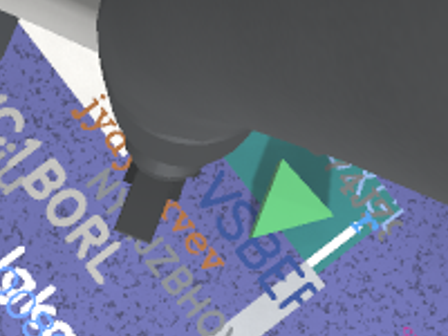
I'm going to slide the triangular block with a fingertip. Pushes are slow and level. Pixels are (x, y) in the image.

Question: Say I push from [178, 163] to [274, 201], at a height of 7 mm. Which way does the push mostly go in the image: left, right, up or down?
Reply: right

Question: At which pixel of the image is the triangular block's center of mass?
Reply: [286, 205]

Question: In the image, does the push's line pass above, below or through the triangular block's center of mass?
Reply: Through it

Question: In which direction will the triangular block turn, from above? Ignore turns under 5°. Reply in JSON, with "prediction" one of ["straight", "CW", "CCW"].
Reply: {"prediction": "straight"}
